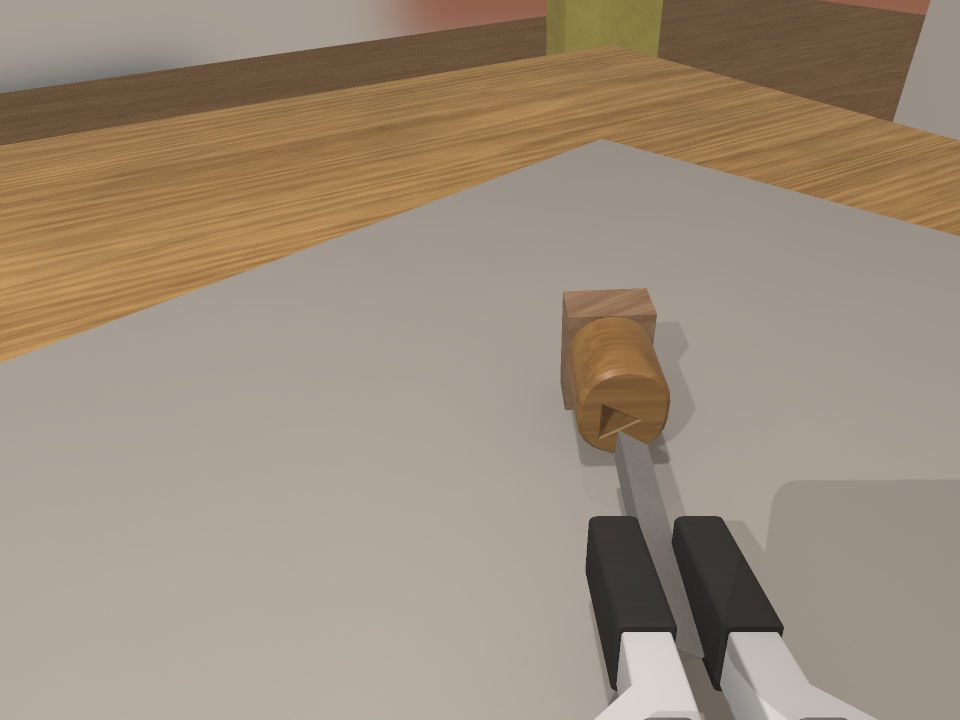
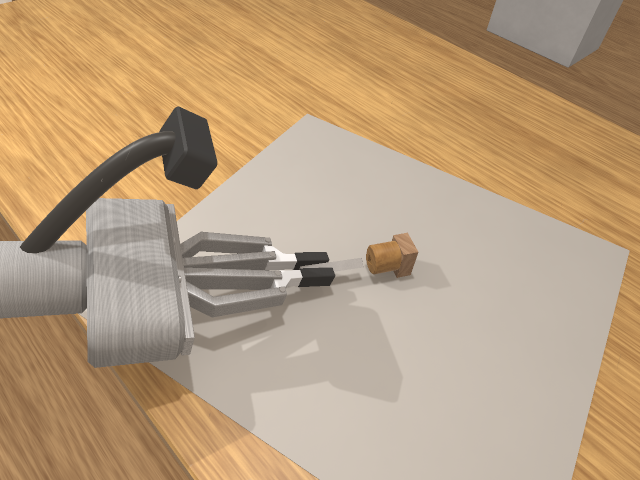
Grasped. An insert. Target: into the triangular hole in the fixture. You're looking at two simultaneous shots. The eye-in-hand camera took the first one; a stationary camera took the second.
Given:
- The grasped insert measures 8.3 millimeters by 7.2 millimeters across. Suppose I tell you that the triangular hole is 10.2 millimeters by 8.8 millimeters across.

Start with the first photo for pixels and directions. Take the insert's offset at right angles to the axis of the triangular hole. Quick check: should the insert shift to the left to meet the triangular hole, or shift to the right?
It should shift to the left.

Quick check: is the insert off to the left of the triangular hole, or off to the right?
It's off to the right.

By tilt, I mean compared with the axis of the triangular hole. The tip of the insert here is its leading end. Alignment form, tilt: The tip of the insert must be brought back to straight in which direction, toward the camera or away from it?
The tip must be brought back 2° toward the camera.

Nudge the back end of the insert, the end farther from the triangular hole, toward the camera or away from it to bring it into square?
Away from it
